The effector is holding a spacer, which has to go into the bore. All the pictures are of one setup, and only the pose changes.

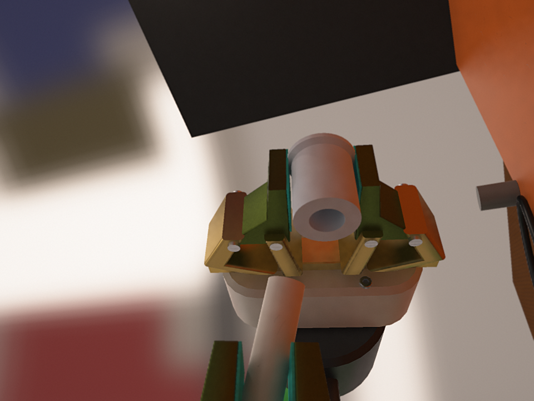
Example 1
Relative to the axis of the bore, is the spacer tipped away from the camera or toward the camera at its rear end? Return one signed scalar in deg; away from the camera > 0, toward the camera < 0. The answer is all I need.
15

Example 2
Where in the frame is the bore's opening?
(327, 220)

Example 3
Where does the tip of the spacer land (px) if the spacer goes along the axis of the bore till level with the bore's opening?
(285, 220)

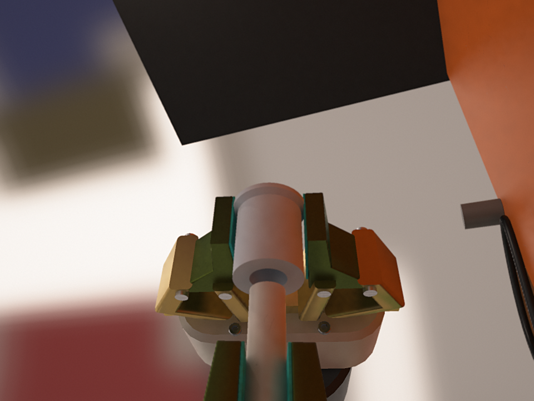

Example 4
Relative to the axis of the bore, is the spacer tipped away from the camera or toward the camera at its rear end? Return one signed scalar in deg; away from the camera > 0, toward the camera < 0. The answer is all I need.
0

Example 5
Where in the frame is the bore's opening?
(268, 279)

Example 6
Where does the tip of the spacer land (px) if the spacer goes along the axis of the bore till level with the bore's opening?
(267, 279)
